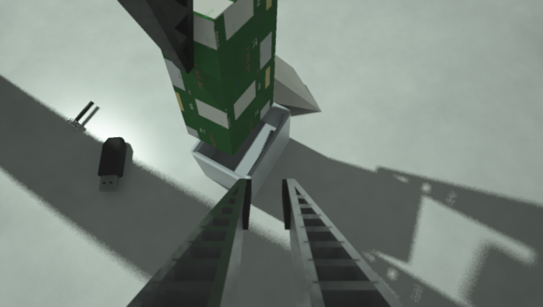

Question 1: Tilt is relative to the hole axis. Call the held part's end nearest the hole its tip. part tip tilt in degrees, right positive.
-5.3
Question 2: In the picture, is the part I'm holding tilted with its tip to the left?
Yes
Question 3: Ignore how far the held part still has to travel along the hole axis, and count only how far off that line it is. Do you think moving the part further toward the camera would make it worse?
No
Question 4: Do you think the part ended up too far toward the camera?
No
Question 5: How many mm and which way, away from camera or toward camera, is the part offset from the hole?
3.7 mm away from the camera.
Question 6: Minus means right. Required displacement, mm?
-3.9 mm
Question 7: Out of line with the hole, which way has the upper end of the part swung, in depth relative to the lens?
Away from the lens
